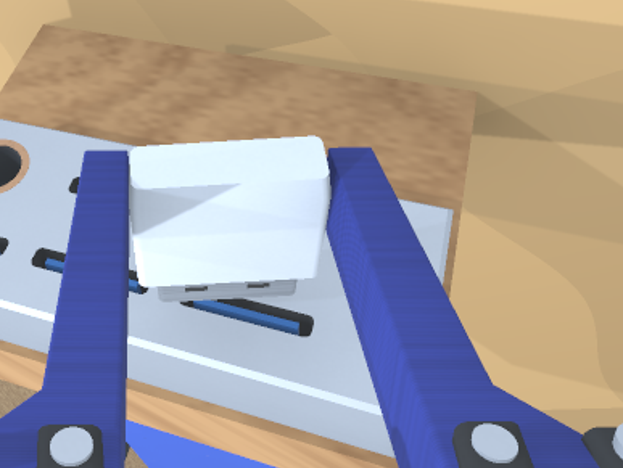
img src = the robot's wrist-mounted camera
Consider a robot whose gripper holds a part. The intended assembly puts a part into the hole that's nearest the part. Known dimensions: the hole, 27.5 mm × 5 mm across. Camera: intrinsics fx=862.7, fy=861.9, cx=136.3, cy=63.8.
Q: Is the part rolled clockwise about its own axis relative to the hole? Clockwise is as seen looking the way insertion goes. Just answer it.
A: no

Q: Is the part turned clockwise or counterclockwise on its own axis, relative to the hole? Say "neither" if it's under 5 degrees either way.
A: counterclockwise

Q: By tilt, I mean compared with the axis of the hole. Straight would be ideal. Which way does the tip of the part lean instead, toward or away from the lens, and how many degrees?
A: Away from the lens, 2.1°

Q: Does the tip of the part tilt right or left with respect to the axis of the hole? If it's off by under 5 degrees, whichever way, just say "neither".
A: neither

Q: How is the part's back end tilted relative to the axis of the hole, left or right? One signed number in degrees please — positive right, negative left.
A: 3.8

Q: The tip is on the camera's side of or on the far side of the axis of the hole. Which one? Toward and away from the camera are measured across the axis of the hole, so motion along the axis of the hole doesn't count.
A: far side

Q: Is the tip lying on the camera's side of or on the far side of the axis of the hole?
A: far side

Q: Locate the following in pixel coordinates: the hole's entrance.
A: (245, 310)

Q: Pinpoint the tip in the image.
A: (226, 289)

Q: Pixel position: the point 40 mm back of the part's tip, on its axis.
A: (227, 167)

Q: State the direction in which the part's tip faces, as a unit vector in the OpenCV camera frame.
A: [0.07, 0.69, 0.72]

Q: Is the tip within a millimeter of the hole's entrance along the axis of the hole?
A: no

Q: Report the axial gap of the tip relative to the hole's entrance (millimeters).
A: 5.8 mm

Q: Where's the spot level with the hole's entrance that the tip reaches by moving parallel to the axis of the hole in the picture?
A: (228, 304)

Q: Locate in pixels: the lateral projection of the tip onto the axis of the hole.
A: (243, 295)
